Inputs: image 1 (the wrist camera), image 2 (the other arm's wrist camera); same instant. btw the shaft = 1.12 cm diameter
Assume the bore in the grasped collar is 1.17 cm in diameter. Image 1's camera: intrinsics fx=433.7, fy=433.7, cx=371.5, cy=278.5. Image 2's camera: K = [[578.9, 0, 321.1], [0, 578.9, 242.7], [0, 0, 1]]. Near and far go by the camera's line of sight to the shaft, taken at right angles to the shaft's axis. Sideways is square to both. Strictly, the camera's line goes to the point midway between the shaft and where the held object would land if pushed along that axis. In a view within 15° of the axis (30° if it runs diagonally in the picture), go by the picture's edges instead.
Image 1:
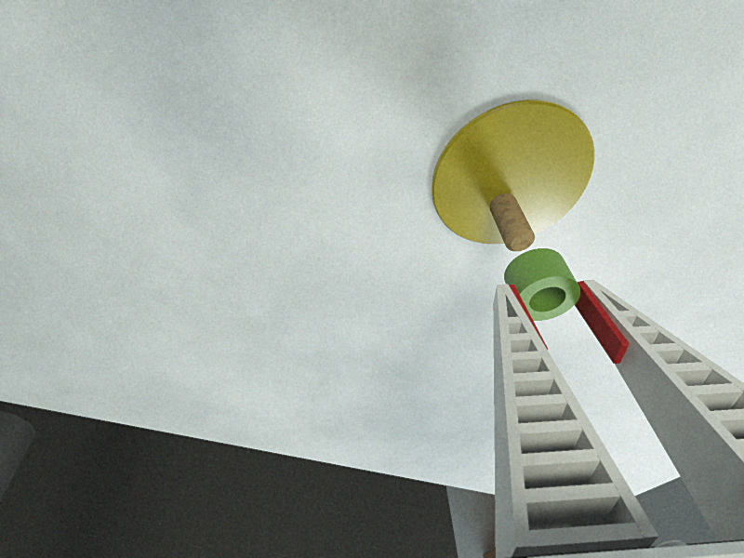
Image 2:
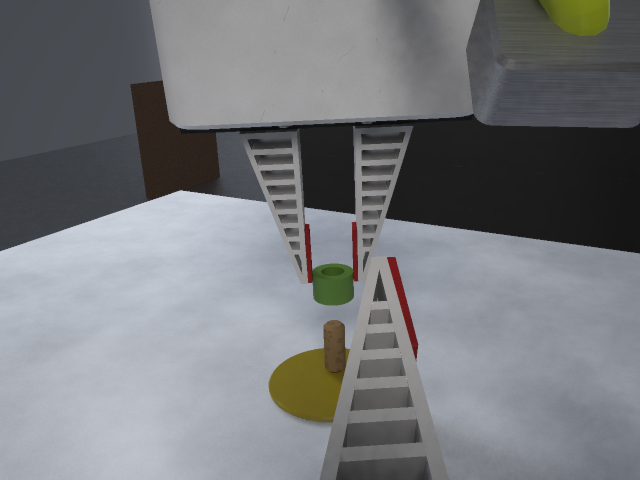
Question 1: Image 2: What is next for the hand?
It's lined up and straight, so slide it straight on.
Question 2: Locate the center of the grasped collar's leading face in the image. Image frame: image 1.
[533, 270]
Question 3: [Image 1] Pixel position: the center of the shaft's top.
[521, 243]
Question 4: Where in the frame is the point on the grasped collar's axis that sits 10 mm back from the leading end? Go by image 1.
[543, 290]
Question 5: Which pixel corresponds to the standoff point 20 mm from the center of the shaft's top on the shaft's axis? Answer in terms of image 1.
[538, 280]
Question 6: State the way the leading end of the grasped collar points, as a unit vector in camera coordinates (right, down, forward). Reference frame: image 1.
[-0.05, -0.68, 0.73]
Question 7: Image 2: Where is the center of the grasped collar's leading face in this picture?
[333, 296]
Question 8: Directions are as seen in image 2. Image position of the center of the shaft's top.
[333, 323]
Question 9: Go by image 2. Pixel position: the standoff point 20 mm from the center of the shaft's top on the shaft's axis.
[332, 288]
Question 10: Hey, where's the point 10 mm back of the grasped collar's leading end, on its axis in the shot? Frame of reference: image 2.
[333, 278]
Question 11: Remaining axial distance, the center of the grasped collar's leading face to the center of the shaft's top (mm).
15.1 mm
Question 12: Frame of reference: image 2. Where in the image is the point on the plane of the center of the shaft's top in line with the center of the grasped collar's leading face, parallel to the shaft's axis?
[334, 323]
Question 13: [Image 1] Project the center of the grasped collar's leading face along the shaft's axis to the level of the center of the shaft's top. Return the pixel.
[520, 243]
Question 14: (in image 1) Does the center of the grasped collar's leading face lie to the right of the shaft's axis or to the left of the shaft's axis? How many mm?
0.2 mm left
